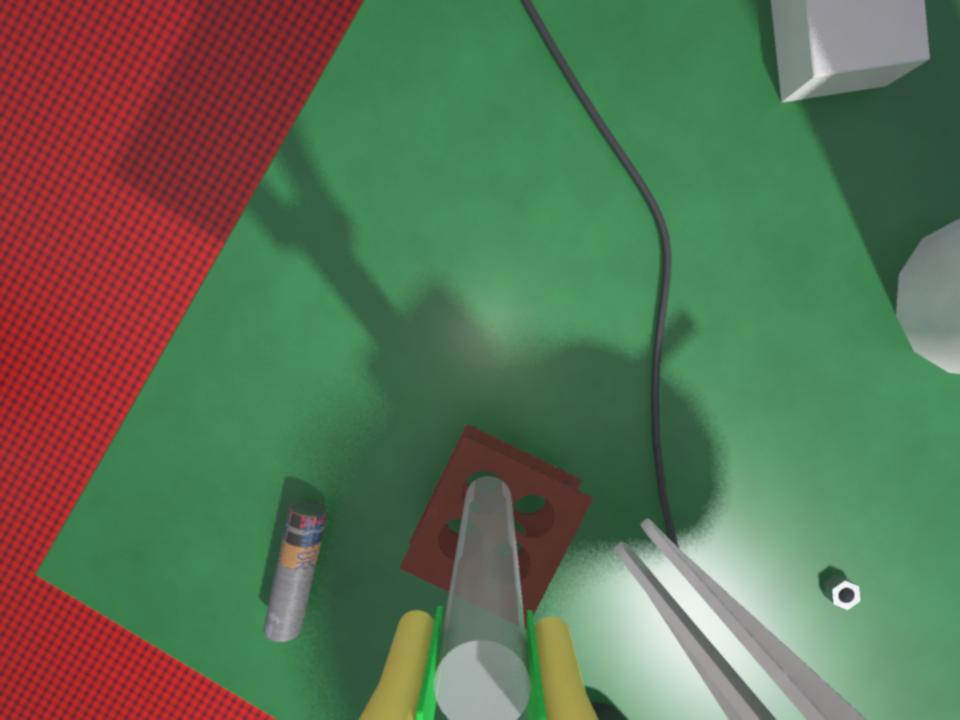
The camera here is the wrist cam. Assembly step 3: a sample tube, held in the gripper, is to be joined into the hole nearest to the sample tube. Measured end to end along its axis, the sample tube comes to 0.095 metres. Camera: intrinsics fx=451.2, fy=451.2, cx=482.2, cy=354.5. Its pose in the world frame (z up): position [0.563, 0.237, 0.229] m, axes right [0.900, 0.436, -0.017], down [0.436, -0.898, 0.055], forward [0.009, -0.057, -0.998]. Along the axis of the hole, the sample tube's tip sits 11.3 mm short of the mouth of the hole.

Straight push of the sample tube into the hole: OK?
No. Move the sample tube 2.0 mm left and 2.1 mm away from the camera. Then guide it straight in.
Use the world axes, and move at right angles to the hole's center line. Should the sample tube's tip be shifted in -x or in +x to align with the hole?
-x
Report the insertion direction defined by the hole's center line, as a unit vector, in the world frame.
[0.00, 0.00, -1.00]
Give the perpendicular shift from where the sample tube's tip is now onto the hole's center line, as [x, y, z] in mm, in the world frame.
[-0.9, -2.7, 0.0]
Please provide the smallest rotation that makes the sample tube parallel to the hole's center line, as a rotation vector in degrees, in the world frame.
[0, 0, 0]
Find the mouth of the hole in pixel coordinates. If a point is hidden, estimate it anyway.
(483, 492)
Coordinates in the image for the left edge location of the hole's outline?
(461, 491)
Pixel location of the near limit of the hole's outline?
(484, 470)
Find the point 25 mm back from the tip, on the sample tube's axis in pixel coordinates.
(487, 525)
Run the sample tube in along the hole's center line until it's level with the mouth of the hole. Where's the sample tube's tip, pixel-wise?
(488, 487)
